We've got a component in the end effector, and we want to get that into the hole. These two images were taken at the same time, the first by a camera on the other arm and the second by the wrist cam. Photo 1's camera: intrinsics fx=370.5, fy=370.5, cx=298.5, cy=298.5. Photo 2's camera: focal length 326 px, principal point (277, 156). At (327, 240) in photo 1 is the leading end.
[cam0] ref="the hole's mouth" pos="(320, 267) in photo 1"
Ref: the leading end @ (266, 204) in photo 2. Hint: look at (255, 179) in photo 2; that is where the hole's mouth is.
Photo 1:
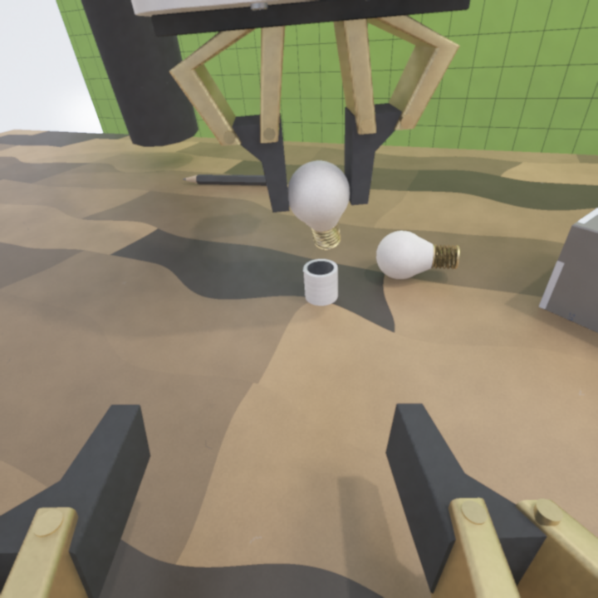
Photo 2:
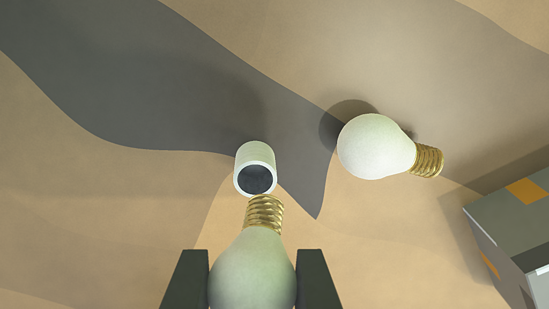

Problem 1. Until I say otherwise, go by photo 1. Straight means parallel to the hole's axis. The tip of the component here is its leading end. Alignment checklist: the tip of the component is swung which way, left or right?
right
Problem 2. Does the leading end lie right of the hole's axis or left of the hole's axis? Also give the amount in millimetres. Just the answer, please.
Right, 4.1 mm
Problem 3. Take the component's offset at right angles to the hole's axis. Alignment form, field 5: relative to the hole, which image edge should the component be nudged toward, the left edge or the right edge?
Left edge
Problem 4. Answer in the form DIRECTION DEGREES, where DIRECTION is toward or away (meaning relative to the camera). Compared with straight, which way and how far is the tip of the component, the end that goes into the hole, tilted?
away 20
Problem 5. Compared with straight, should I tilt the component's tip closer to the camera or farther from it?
Closer to the camera.
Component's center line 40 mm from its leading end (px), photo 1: (314, 177)
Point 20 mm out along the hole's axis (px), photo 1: (319, 234)
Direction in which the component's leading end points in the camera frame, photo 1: [0.20, 0.54, 0.82]
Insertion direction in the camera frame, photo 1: [0.07, 0.80, 0.60]
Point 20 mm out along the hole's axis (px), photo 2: (255, 209)
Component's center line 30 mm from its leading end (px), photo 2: (252, 283)
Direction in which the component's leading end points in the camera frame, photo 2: [0.11, -0.72, 0.69]
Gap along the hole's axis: 16.4 mm
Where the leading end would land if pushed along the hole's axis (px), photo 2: (265, 180)
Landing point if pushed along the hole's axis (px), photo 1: (328, 267)
